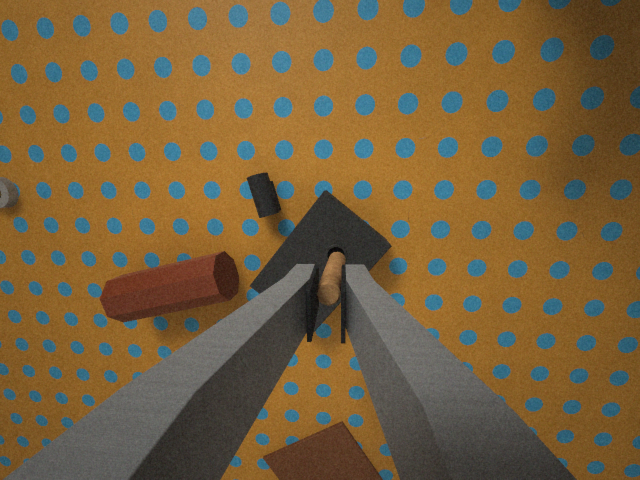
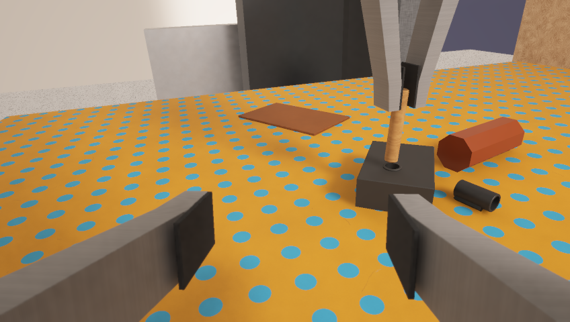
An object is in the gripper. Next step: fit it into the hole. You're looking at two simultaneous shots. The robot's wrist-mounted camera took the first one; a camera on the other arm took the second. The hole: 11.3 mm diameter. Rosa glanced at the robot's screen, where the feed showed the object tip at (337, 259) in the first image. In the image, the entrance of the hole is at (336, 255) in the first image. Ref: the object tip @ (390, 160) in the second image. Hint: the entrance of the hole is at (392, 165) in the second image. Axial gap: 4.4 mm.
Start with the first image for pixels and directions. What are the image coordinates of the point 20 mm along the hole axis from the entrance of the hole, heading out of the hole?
(334, 264)
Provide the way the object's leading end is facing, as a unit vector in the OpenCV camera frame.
[0.13, -0.18, 0.98]
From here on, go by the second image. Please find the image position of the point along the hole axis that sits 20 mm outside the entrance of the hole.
(394, 143)
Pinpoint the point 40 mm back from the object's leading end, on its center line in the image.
(398, 113)
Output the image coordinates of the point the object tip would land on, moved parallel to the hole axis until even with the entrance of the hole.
(390, 165)
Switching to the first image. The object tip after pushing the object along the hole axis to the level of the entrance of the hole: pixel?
(337, 257)
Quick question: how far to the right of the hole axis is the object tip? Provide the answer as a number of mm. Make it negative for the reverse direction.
1.1
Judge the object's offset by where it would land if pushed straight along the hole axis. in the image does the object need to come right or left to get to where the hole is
left
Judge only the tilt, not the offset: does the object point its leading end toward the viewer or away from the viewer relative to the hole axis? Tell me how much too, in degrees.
away, 1°
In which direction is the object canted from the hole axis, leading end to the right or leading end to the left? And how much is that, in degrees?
right, 2°
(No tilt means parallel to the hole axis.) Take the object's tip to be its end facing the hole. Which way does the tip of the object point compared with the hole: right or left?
Right
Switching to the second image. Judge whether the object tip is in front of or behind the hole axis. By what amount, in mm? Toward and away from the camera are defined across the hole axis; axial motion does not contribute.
behind, 0.7 mm
